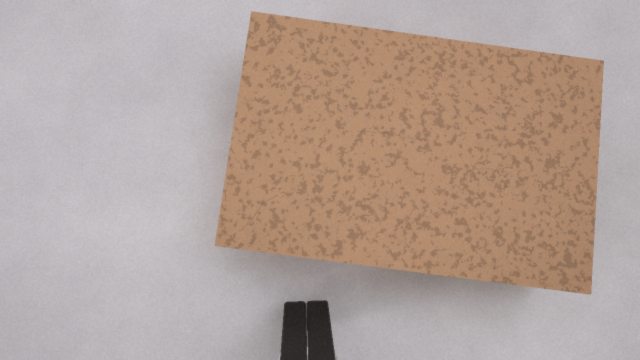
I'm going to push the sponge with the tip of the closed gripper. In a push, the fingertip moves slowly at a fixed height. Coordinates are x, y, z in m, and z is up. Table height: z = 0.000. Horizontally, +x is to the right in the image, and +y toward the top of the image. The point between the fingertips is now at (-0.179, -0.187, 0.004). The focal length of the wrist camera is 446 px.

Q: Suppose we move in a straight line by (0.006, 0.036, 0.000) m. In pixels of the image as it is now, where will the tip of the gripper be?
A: (327, 199)

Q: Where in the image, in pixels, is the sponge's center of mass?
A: (405, 158)

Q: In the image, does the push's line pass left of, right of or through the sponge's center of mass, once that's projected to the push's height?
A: Left of it

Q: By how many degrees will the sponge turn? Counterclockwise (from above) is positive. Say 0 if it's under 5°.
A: -14

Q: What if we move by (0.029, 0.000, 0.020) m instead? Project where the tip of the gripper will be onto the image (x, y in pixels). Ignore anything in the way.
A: (418, 329)
